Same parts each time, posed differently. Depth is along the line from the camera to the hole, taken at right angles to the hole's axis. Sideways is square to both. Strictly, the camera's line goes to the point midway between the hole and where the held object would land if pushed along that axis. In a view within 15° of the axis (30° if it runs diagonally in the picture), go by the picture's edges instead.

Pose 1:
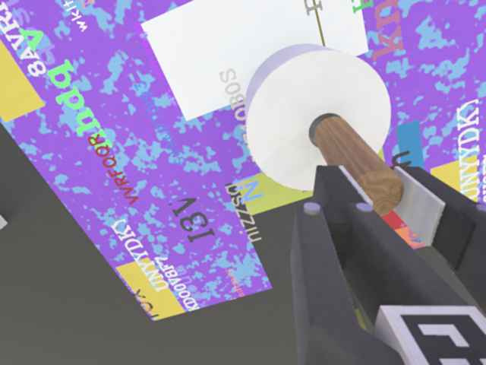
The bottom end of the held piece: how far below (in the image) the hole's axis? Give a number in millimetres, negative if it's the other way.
0
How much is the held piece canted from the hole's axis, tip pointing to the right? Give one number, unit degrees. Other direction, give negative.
+2
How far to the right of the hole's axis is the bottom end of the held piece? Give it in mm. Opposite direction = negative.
+2
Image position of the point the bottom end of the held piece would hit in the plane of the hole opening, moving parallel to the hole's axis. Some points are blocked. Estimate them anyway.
(330, 131)

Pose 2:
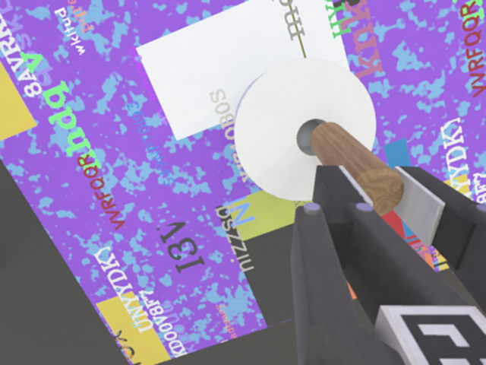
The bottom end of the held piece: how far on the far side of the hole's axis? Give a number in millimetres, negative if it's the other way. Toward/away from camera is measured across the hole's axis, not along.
+6
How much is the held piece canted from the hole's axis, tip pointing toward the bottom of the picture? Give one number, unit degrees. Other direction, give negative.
-7
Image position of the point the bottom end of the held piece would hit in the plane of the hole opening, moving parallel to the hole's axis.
(325, 137)

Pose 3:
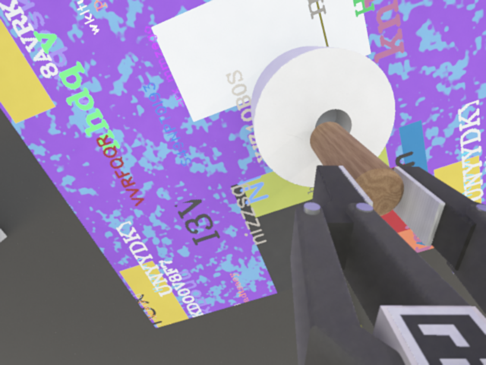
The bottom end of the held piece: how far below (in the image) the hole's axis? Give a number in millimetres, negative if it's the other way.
+5
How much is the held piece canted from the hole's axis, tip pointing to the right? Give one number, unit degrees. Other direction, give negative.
0
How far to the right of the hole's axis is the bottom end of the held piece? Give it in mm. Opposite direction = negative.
-6
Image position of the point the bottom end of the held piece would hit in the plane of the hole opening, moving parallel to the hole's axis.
(323, 134)

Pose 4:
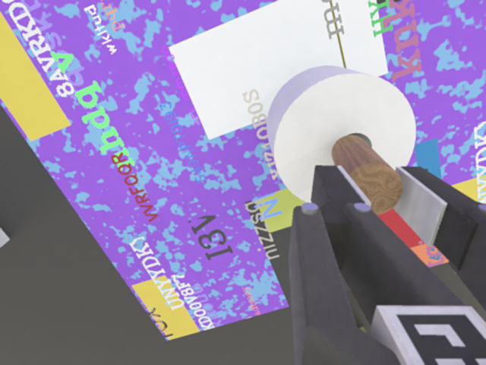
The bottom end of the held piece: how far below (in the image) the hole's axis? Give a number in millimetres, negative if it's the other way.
0
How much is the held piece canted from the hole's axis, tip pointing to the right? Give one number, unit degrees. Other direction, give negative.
+12
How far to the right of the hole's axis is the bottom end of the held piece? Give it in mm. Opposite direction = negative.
-4
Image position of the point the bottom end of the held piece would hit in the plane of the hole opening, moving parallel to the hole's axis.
(347, 150)
